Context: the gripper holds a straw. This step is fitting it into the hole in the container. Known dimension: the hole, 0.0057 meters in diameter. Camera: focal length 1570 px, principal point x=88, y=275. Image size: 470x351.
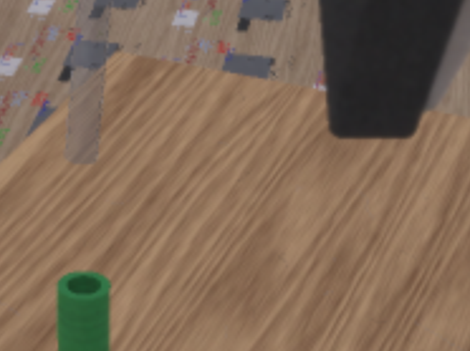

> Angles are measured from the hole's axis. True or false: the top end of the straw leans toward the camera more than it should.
False
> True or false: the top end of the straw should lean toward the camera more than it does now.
True
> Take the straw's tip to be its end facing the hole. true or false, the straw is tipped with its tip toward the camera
true
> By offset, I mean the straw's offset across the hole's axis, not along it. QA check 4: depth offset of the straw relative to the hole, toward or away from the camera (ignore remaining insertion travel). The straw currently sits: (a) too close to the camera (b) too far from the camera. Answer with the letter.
a
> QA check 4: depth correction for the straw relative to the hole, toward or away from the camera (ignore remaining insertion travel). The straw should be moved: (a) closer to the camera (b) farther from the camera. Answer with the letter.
b
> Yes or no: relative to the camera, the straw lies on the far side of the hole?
No
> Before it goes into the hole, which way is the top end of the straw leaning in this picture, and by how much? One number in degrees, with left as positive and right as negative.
-4.3°
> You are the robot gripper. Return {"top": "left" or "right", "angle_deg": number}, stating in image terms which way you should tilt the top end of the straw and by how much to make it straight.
{"top": "left", "angle_deg": 4.3}
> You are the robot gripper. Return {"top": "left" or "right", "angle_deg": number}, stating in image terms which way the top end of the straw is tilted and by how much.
{"top": "right", "angle_deg": 4.3}
